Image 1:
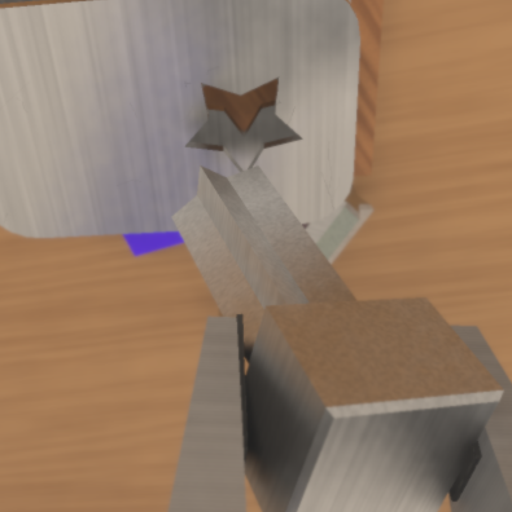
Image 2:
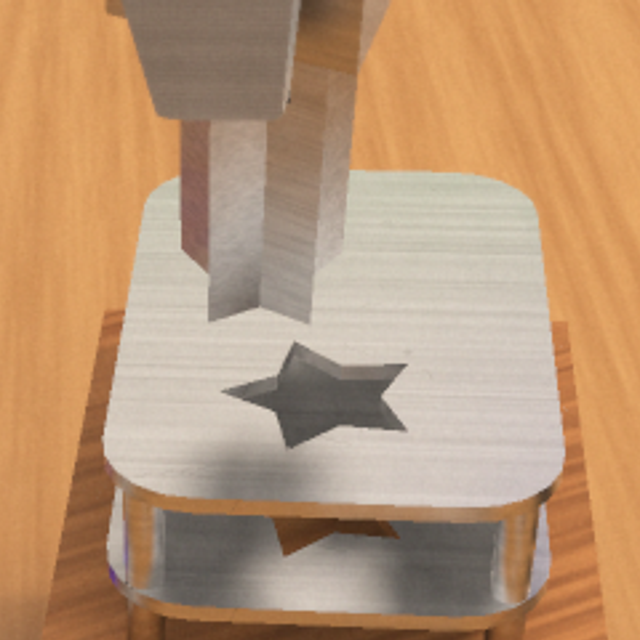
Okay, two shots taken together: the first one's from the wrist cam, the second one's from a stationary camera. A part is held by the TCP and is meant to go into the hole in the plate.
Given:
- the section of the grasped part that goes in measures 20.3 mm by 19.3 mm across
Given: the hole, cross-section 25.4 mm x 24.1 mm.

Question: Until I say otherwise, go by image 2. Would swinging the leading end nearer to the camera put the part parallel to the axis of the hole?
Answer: Yes

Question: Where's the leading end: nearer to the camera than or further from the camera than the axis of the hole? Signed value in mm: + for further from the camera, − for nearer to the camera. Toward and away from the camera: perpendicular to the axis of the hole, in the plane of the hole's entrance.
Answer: +5

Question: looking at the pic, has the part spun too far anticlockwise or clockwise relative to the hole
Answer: clockwise

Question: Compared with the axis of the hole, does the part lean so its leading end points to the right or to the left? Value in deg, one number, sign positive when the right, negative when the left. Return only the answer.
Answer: -1.1
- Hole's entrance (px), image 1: [242, 126]
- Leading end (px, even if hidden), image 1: [219, 199]
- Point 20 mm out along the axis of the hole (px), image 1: [243, 181]
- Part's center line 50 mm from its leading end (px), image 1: [320, 362]
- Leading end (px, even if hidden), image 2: [260, 276]
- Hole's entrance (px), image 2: [323, 394]
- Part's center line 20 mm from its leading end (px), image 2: [264, 165]
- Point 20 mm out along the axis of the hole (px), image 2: [329, 256]
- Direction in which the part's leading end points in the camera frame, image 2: [0.04, 0.51, 0.86]
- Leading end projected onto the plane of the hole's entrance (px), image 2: [258, 370]
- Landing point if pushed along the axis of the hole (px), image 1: [219, 161]
